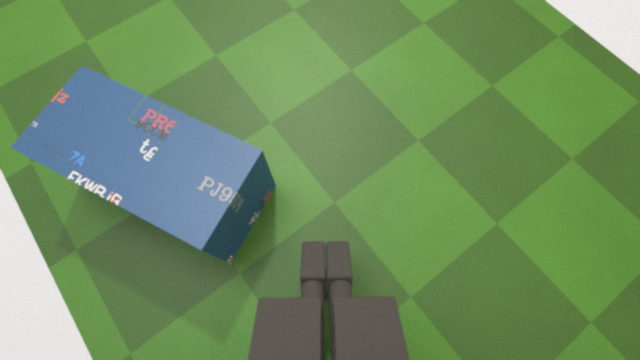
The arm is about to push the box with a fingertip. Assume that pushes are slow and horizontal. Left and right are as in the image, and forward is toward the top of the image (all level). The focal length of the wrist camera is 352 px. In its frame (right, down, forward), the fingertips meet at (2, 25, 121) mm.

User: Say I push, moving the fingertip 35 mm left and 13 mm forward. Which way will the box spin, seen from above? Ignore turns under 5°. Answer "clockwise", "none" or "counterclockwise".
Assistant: none
